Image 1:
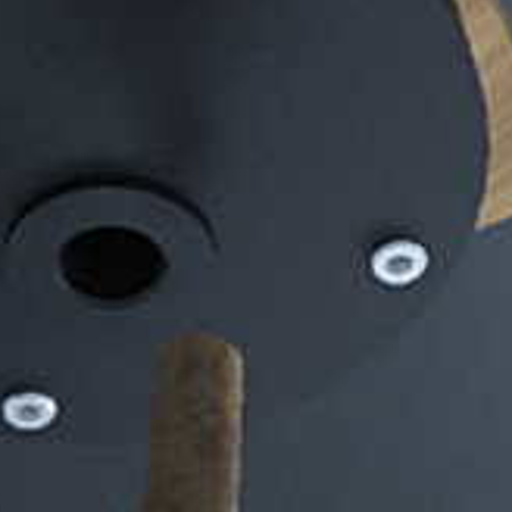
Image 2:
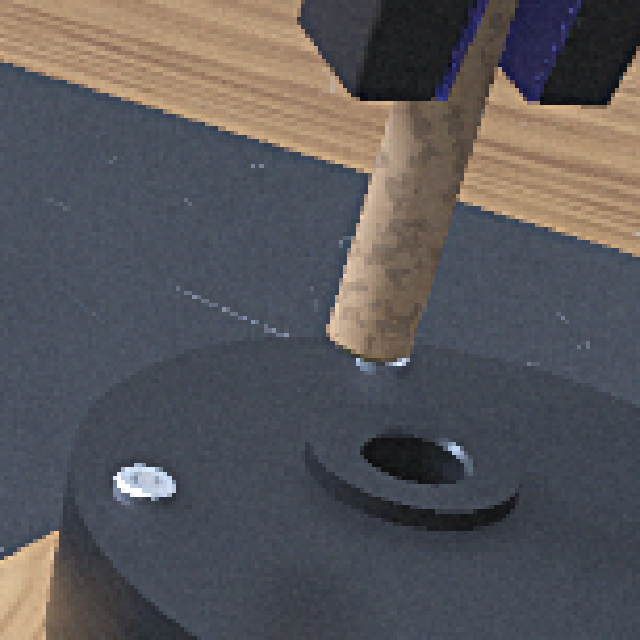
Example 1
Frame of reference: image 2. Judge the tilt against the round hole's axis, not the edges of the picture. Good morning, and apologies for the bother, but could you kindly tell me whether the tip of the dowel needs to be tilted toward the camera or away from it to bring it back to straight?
Away
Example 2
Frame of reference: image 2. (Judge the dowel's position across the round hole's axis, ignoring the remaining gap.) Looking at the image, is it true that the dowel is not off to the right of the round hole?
Yes
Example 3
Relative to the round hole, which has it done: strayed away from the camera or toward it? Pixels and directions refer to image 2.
toward
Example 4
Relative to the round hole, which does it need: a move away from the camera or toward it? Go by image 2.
away
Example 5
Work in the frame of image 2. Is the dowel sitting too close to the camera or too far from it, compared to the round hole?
Too close
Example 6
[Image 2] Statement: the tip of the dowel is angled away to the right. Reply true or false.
false
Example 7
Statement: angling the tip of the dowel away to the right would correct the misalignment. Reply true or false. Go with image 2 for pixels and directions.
true
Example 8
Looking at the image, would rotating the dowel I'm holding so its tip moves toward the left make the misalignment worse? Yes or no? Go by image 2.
Yes
